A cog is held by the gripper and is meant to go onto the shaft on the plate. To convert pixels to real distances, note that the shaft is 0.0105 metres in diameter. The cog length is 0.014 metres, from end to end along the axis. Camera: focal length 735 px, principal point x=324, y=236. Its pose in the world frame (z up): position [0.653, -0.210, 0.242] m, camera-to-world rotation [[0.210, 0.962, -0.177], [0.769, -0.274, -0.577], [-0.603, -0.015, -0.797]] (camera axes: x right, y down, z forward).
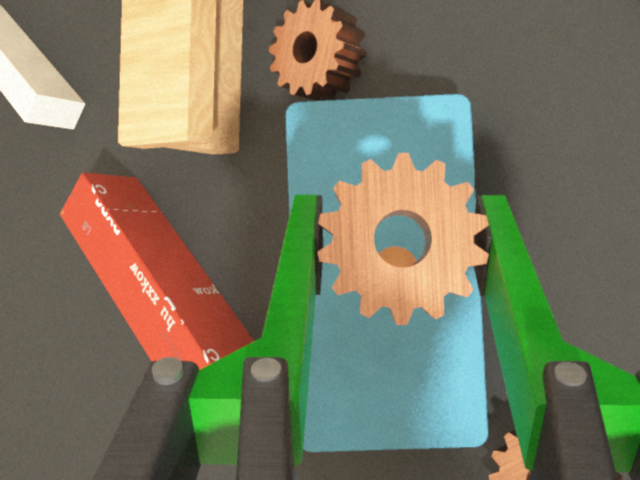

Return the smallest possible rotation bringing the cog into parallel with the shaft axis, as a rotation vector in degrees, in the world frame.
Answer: [0, 0, 0]
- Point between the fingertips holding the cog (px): x=397, y=224
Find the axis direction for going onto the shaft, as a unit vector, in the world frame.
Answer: [-0.12, -0.56, -0.82]
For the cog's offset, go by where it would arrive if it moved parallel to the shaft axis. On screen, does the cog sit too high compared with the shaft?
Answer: Yes
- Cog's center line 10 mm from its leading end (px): x=401, y=239
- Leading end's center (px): x=398, y=241
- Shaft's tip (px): x=395, y=269
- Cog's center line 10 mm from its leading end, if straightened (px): x=401, y=239
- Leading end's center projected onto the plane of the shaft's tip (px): x=396, y=243
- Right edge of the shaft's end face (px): x=418, y=269
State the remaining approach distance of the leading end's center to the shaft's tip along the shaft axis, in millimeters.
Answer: Unclear when looking along the axis: probably 4 to 22 mm. A side view would settle it.
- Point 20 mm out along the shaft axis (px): x=400, y=269
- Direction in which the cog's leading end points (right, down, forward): [0.04, 0.05, 1.00]
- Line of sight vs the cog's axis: 4°
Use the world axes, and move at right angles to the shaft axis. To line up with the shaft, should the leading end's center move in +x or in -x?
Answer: +x
